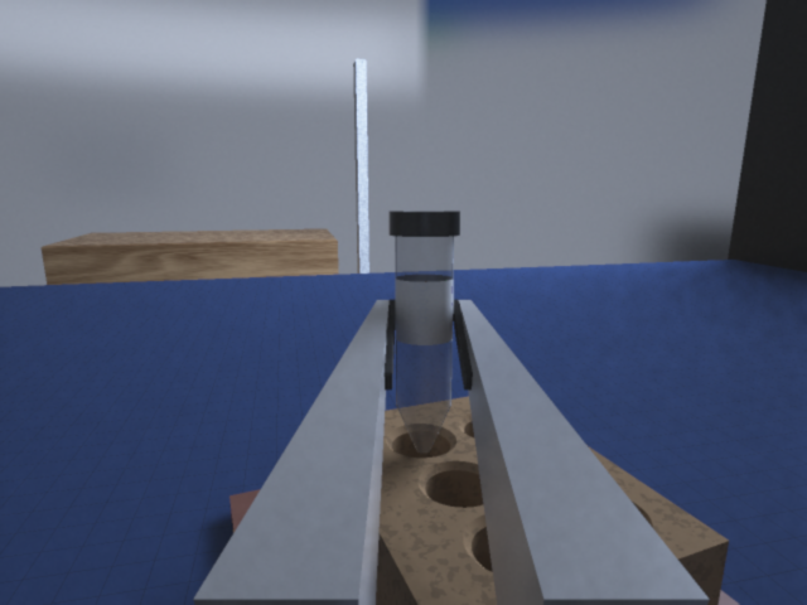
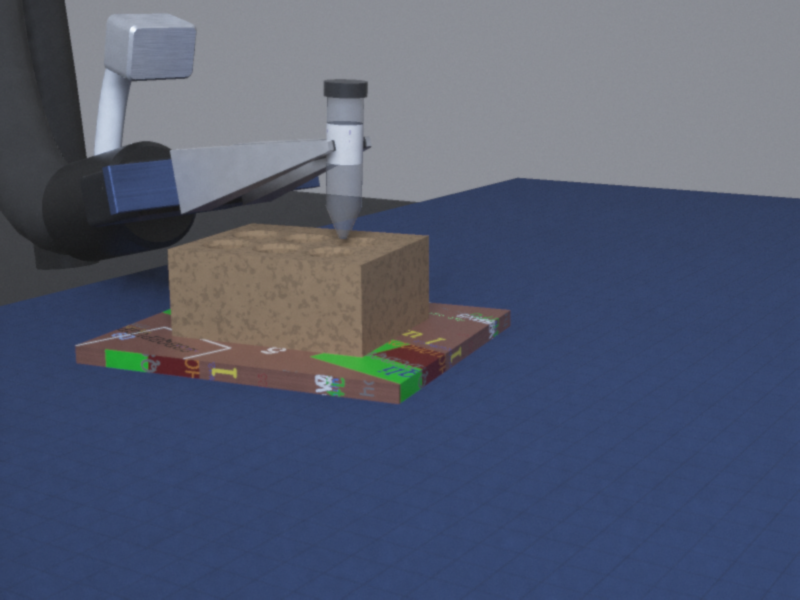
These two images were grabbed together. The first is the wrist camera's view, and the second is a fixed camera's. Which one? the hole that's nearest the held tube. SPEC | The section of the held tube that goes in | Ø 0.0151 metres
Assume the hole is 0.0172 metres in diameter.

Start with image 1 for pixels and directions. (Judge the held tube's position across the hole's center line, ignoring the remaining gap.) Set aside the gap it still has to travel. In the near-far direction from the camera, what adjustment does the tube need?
Move it farther from the camera.
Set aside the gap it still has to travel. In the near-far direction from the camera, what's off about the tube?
It's too near the camera.
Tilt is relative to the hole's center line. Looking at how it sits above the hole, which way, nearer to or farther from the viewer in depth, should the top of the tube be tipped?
Toward the viewer
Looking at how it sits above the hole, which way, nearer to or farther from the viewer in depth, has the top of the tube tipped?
Away from the viewer
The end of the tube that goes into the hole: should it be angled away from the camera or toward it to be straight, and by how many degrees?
Away from the camera, 3°
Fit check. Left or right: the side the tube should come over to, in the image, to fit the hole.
Left
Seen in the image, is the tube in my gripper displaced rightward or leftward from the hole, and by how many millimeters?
Rightward, 0.6 mm
